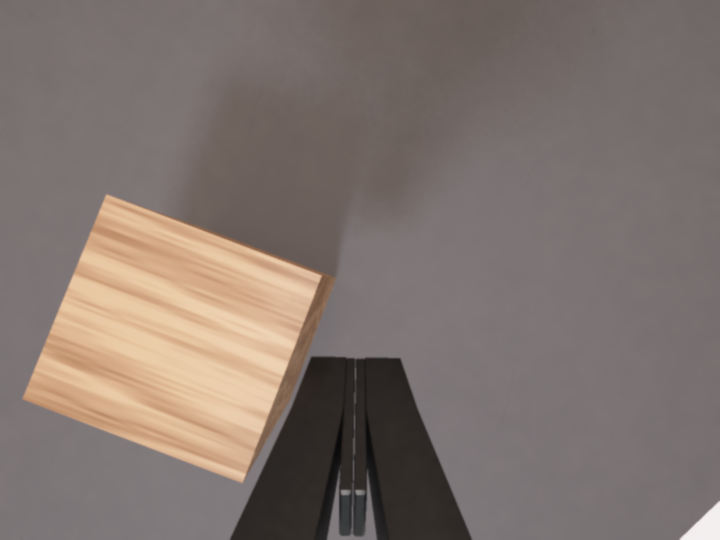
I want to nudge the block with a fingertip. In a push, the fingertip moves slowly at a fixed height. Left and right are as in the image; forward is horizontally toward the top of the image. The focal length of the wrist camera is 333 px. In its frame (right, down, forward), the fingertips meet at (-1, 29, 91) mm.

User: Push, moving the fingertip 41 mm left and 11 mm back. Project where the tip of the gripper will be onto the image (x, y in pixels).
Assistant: (203, 418)

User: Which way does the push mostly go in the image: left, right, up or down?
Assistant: left

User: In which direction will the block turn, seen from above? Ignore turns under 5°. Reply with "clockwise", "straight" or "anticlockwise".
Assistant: clockwise
